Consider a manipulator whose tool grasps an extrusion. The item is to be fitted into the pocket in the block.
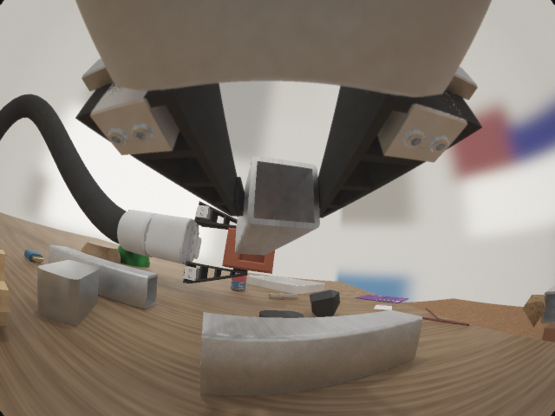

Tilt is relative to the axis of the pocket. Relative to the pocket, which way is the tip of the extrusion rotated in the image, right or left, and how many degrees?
Left, 13 degrees
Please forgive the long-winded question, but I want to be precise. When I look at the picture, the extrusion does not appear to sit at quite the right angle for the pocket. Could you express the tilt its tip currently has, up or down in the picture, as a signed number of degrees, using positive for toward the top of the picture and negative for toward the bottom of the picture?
+2°
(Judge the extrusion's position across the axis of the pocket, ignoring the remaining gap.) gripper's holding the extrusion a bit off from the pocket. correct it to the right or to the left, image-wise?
to the left
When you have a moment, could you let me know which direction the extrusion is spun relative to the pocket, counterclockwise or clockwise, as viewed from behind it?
Counterclockwise
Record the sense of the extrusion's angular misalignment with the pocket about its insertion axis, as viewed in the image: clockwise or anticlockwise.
anticlockwise
